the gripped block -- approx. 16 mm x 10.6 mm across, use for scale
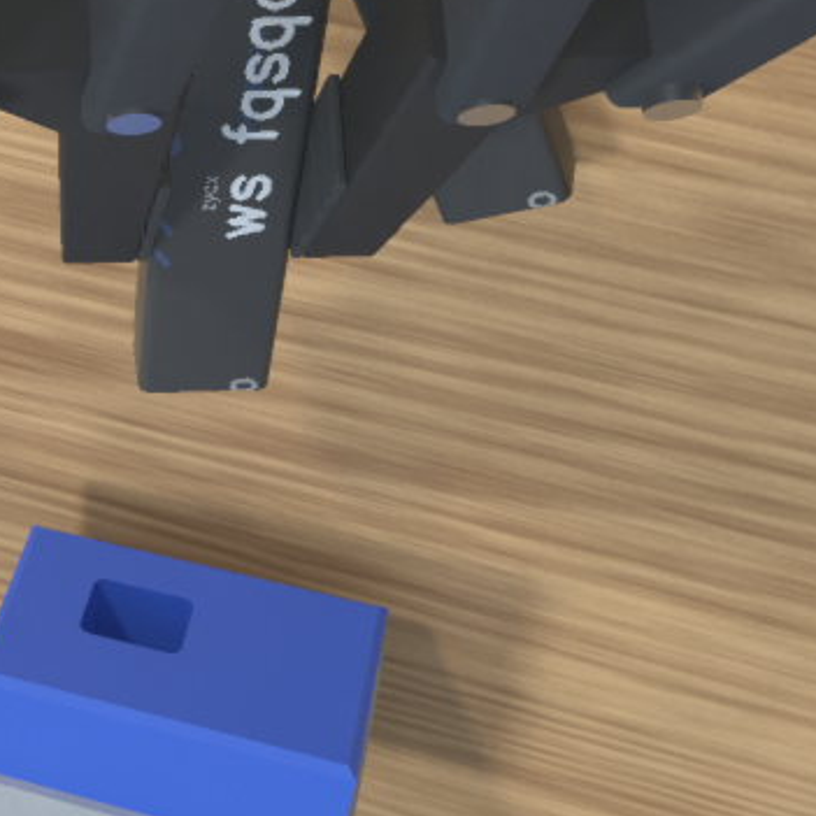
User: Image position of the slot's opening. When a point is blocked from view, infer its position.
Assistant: (137,615)

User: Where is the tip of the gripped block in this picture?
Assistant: (199,362)

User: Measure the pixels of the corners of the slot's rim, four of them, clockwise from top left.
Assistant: (96,576), (195,600), (179,656), (77,630)

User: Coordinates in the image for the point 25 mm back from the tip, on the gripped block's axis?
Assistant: (216,209)

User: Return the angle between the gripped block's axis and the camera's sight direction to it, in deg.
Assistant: 44 degrees

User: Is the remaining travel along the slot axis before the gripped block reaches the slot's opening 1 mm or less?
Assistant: no

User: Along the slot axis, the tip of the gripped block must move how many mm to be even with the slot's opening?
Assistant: 68 mm

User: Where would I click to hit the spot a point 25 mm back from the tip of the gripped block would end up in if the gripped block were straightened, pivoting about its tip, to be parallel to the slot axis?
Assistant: (213,204)

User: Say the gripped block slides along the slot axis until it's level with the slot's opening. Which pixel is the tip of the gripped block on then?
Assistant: (169,673)

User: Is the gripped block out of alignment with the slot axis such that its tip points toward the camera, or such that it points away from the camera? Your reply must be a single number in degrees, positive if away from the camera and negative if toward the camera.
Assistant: +2

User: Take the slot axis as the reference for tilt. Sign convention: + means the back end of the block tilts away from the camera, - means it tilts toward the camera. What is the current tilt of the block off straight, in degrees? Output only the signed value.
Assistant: -2

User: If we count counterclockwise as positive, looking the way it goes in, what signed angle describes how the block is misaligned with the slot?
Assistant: 19°

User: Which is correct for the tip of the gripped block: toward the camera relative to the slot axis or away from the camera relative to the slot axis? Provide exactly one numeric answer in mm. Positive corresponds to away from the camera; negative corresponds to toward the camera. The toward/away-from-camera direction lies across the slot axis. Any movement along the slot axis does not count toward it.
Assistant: -10

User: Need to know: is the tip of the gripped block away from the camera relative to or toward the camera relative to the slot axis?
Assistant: toward
